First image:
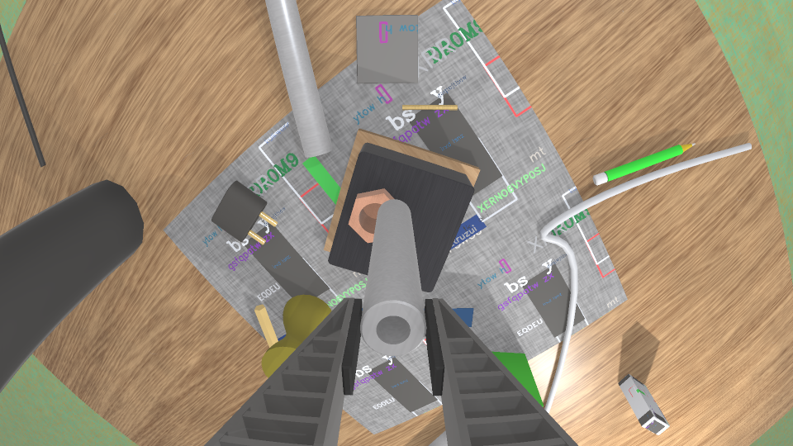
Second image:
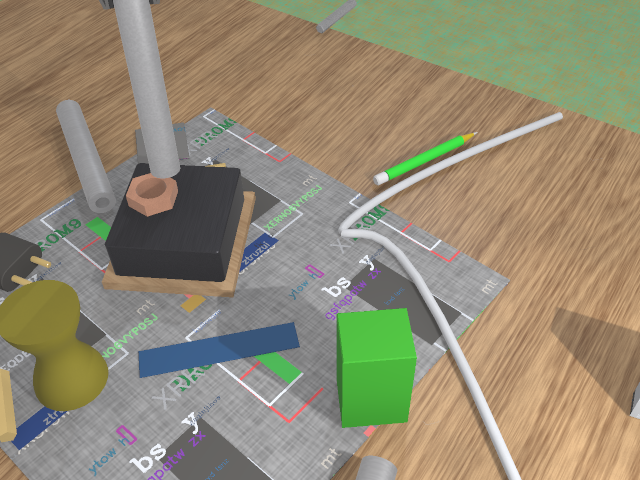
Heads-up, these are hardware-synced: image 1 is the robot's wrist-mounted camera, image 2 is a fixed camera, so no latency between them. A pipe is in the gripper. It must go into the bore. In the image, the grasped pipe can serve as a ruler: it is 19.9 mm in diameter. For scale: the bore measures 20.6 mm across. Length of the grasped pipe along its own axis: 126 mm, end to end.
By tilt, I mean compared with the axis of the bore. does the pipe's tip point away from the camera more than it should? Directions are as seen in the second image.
no
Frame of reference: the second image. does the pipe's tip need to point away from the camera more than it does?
yes
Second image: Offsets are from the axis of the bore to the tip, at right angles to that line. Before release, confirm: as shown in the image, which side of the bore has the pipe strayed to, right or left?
Right
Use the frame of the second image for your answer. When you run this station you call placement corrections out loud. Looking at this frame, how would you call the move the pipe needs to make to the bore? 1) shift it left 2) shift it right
1
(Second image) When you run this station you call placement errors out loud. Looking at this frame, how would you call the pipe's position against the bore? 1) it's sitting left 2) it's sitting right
2
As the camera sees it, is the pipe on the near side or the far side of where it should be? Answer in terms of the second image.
the far side
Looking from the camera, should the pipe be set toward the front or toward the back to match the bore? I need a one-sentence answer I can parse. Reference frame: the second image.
It should be set toward the front.
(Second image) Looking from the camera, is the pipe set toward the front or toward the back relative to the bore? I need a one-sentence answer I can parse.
It is set toward the back.
